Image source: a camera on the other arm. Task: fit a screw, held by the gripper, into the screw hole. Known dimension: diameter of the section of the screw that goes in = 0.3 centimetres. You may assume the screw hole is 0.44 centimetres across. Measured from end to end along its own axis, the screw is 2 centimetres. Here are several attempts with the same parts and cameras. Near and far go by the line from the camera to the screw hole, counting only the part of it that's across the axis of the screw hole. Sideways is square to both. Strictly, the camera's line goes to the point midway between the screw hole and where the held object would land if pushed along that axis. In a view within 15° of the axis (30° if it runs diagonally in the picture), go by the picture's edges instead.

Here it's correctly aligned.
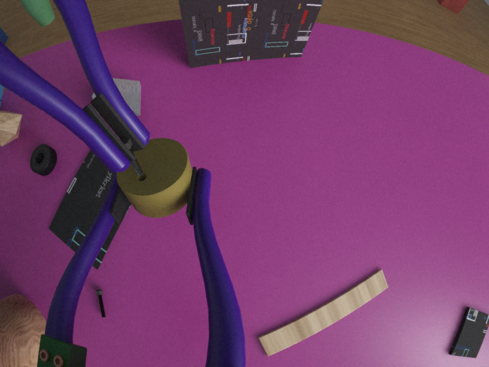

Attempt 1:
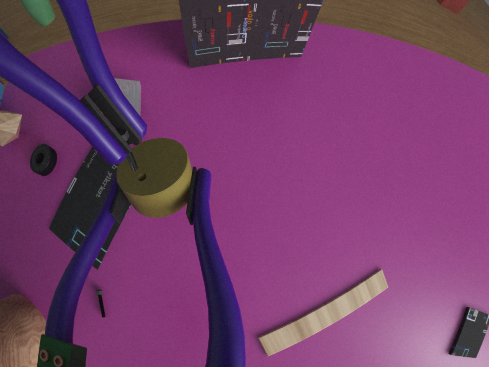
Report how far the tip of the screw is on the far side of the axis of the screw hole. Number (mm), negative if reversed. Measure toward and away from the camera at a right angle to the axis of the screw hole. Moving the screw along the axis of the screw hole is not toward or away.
1
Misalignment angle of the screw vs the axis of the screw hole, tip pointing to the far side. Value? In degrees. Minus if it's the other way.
-3
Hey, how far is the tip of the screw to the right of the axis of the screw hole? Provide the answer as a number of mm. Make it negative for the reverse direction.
-1
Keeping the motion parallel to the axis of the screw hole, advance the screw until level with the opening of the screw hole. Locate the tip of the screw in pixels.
[139, 176]

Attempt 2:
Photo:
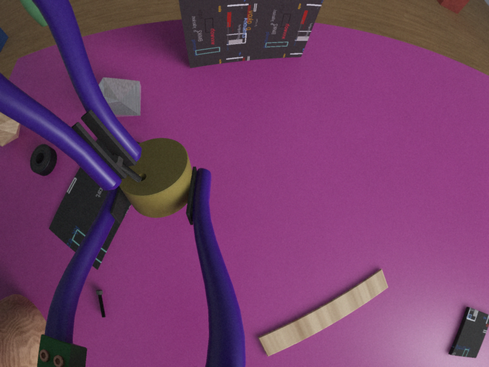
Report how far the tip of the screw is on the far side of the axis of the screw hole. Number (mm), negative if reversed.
-1
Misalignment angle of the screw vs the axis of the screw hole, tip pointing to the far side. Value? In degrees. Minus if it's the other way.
8
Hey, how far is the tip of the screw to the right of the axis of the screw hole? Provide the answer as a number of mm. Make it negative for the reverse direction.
-2
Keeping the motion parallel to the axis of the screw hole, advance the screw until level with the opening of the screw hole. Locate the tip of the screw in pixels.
[139, 180]

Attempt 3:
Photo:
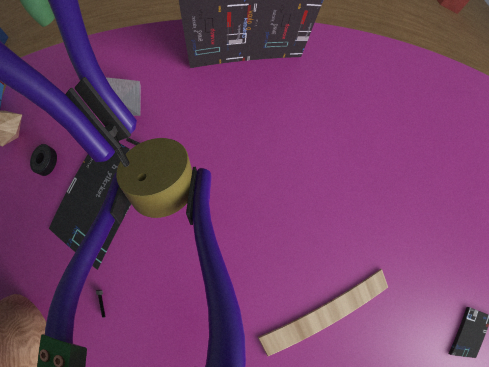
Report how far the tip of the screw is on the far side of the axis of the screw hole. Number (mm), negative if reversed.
0
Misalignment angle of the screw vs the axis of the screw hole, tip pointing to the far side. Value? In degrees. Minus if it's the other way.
0
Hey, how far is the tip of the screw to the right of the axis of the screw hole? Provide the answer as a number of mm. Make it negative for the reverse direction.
-3
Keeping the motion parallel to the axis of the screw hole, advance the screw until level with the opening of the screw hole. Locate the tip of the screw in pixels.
[135, 181]

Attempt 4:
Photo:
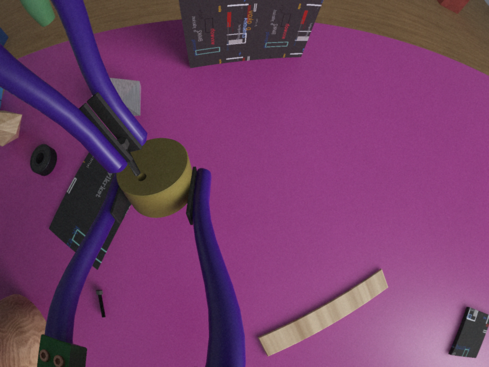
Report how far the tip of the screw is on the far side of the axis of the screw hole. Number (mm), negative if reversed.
-1
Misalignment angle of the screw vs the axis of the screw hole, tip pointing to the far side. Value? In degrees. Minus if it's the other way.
1
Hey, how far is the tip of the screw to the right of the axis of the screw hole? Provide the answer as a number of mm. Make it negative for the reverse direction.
-1
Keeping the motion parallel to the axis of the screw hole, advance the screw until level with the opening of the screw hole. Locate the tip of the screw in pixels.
[140, 179]

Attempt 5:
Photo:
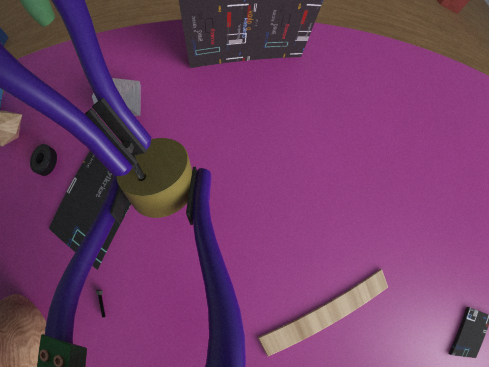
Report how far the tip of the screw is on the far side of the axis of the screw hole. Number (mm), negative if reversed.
0
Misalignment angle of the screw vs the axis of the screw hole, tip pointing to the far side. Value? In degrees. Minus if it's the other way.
0
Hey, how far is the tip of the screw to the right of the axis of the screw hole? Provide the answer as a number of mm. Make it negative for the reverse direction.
0
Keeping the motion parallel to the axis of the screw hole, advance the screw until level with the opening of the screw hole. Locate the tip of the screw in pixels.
[141, 177]
